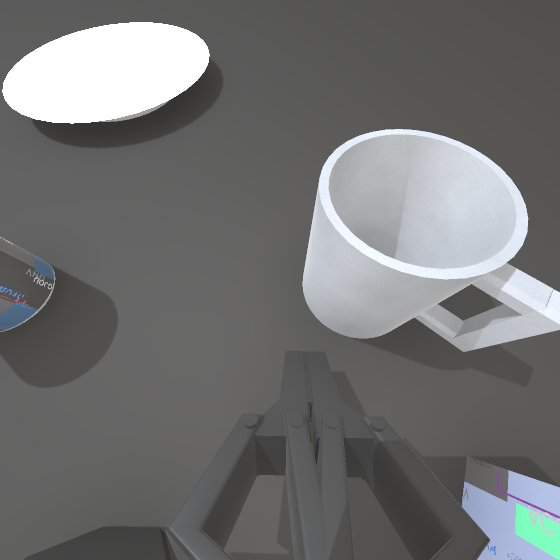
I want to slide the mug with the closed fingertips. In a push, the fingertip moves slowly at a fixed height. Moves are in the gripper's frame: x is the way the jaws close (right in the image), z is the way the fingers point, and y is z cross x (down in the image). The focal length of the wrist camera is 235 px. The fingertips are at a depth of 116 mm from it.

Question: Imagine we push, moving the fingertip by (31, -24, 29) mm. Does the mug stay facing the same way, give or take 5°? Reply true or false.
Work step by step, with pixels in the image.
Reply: The push goes from (304, 368) to (357, 298).
In the image, it goes mostly up.
The center of mass is at (383, 264). Projected to the push's height, it's at (374, 277).
The push's line passes through the center of mass.
Pushing up, through the center of mass, slides it with almost no turn.
Answer: true

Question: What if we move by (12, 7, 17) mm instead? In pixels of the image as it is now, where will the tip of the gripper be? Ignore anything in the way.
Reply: (322, 355)

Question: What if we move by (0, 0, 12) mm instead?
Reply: (302, 352)
